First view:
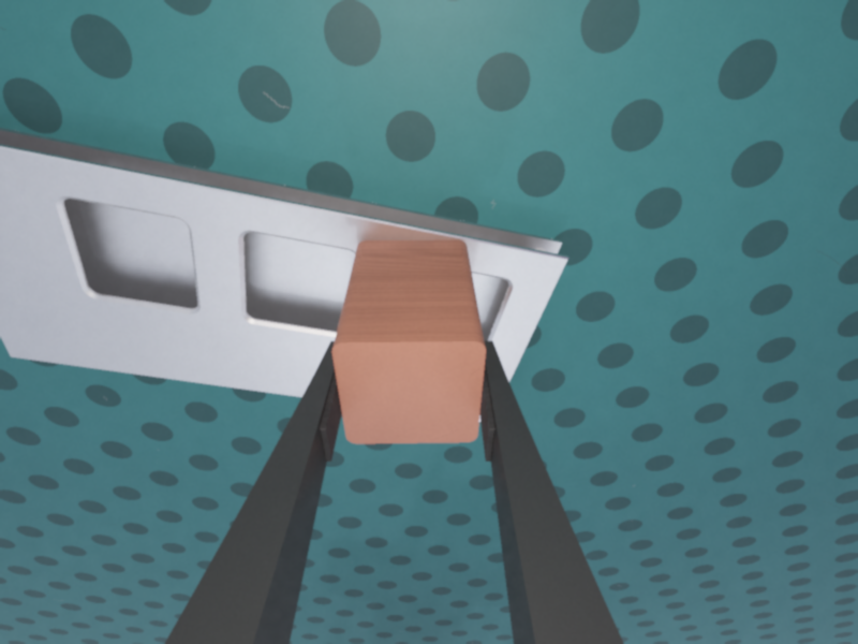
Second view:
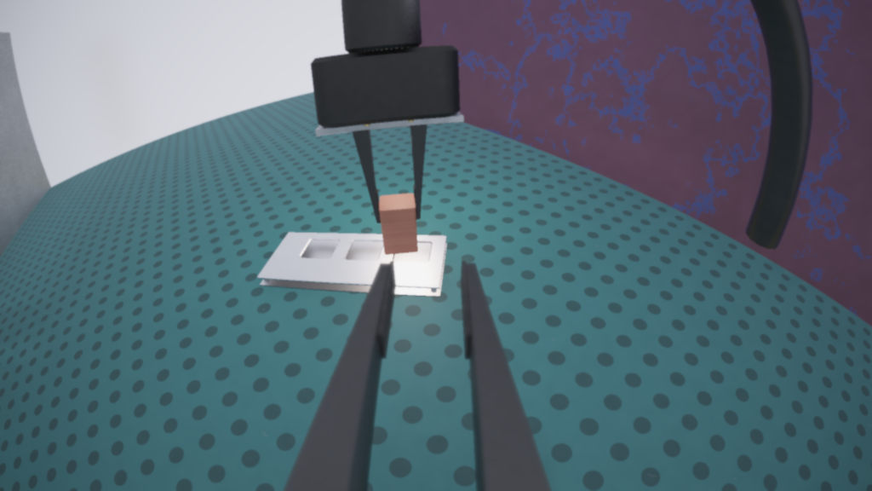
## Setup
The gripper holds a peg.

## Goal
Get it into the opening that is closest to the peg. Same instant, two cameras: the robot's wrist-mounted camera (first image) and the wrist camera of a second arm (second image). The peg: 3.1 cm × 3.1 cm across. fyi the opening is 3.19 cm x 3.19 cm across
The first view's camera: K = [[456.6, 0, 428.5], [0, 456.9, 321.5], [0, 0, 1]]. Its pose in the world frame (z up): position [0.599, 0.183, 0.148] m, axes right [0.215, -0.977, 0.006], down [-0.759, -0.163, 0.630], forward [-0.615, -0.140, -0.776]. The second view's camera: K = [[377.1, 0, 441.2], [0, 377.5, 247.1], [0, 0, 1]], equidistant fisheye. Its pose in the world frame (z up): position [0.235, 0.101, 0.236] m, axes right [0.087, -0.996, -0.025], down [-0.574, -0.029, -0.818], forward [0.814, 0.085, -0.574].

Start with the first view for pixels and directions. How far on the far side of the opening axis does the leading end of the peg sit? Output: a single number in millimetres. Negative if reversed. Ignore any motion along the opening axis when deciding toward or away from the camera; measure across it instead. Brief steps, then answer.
The first view: leading end at [413, 287], opening at [447, 314]
The second view: leading end at [400, 244], opening at [412, 251]
Let g be the gap along the axis, d the offset away from the first view's camera, and s the offset to the right in the first view
s ≈ -10.4 mm
In the first view it looks -8.5 mm out along the axis: 0.62 g + 0.78 d + 0.05 s = -8.5
In the second view it looks 6.9 mm out along the axis: 0.82 g - 0.58 d + 0.02 s = 6.9
Solving: g = 0.9 mm, d = -11.0 mm
Answer: -11.0
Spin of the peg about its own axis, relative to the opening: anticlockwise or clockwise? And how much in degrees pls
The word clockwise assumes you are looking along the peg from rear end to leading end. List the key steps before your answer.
Across its leading end, its midline runs from [361, 288] to [465, 287]
Matched to the opening, that would run from [361, 278] to [463, 296]
So it's rolled about 12° anticlockwise
Answer: Anticlockwise, 12°
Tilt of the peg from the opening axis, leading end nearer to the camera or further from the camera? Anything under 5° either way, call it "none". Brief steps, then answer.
Leading end at [413, 287]
30 mm back along its center line: [411, 353]
If it were straight, that would be at [410, 357]
The difference has a component of 4.0 px nearer to the camera
At about 2.98 px/mm, that's 4.0 / 2.98 = 1.3 mm
Its rear end leans asin(1.3 / 30) = 2° that way, so its leading end points further from the camera
Answer: none
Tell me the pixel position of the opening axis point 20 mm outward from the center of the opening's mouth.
[450, 358]
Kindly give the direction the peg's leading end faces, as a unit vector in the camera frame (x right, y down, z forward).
[-0.02, -0.59, 0.80]
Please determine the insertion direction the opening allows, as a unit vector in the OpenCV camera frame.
[-0.01, -0.63, 0.78]
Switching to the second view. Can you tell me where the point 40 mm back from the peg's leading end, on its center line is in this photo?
[397, 206]
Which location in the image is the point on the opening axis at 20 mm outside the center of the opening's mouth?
[411, 232]
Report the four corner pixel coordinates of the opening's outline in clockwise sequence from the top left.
[398, 240], [431, 241], [427, 262], [392, 260]
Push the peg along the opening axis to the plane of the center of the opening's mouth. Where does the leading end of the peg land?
[400, 245]
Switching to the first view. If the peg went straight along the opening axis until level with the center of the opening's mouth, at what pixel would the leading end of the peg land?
[413, 285]
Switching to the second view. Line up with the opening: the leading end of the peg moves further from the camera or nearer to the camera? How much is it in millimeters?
Nearer, 10.8 mm
